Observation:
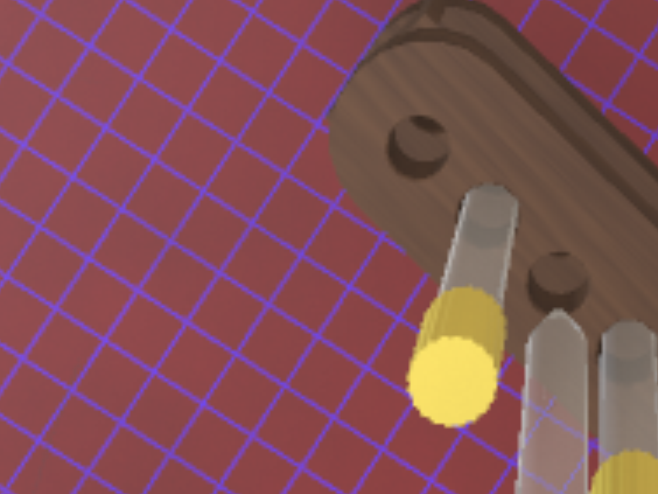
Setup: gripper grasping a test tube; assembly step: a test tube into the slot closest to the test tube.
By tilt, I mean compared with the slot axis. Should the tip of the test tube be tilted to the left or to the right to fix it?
The tip should be tilted to the right.

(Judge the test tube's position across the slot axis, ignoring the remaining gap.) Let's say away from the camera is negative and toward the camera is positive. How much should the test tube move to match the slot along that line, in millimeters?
+3.0 mm

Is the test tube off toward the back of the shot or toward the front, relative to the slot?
Toward the back

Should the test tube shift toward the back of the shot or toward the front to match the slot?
Toward the front
